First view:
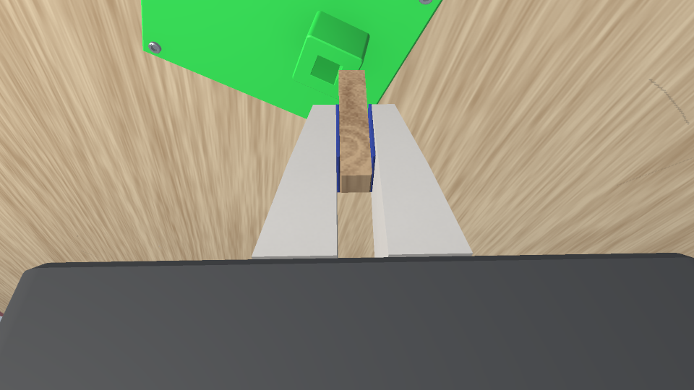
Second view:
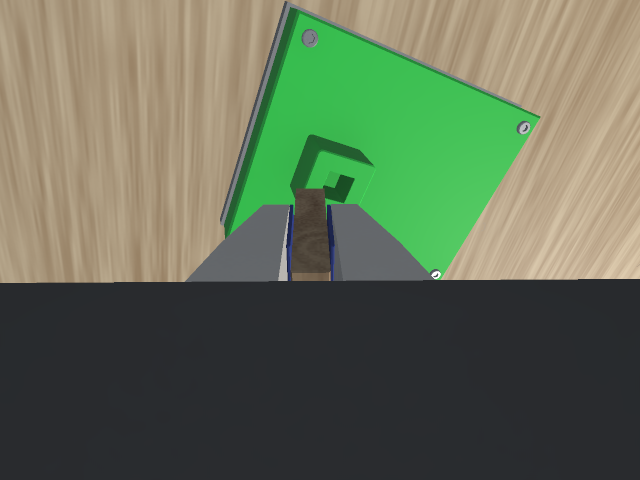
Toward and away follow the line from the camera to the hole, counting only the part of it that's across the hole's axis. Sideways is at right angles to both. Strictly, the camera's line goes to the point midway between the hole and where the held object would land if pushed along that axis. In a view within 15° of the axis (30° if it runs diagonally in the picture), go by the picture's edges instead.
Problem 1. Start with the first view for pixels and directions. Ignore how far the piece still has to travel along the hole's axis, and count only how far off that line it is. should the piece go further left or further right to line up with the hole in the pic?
further left

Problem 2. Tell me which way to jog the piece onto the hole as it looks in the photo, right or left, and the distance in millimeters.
Left, 8.8 millimeters

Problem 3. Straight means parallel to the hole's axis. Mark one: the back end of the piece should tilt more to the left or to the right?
left

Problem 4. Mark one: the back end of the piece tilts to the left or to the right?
right

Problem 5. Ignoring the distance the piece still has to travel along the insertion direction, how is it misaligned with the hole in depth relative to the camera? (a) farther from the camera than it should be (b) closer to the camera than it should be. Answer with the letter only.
b

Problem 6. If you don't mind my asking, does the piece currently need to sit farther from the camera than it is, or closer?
farther

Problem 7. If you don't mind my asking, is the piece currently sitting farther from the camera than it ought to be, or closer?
closer

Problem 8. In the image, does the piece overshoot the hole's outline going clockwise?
No.

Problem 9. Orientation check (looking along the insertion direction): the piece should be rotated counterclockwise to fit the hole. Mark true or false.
False
